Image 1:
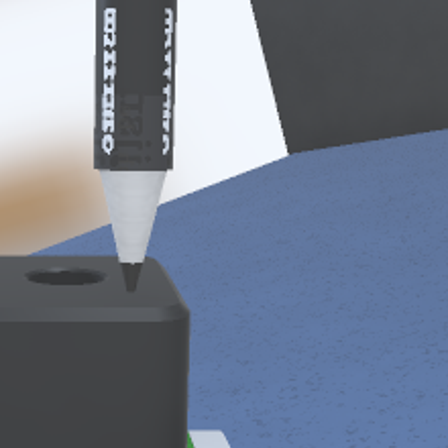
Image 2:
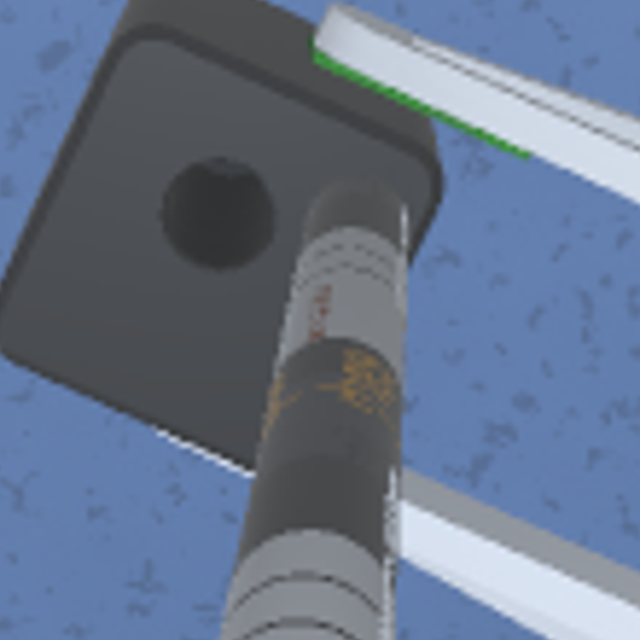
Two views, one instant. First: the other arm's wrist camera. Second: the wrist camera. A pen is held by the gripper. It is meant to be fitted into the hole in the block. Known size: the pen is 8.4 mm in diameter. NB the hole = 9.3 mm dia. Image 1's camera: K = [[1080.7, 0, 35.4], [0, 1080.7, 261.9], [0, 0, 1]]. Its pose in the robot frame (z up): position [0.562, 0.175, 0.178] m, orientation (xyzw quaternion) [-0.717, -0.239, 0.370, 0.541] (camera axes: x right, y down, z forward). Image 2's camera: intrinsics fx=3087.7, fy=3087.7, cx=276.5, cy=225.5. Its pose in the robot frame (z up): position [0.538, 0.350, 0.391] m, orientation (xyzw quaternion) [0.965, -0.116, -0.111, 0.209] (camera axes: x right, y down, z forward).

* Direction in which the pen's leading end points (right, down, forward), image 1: [-0.01, 0.99, 0.15]
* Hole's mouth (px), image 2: (219, 215)
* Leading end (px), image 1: (130, 291)

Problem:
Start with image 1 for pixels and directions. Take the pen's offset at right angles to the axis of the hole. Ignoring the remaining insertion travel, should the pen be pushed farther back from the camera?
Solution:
Yes.

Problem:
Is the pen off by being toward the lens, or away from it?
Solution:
Toward the lens, 10 mm.
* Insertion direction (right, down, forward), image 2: [0.01, -0.22, 0.98]
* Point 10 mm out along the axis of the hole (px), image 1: (66, 190)
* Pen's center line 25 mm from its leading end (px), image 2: (354, 256)
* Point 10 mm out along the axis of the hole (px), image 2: (215, 241)

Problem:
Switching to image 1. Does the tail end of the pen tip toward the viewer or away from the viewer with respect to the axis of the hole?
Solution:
Away

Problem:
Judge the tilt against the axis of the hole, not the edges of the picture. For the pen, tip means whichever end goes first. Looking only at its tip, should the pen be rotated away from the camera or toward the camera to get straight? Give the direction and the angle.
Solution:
Away from the camera, 3°
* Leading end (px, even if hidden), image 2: (361, 197)

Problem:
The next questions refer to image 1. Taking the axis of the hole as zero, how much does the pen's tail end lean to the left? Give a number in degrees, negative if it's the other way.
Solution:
0
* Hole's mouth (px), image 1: (65, 276)
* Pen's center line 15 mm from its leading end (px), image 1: (133, 151)
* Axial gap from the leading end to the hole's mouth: 0 mm
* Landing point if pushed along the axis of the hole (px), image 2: (361, 196)
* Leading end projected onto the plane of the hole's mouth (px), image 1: (130, 295)

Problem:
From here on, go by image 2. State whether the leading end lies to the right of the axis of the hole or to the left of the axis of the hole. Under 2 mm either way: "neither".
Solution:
Right
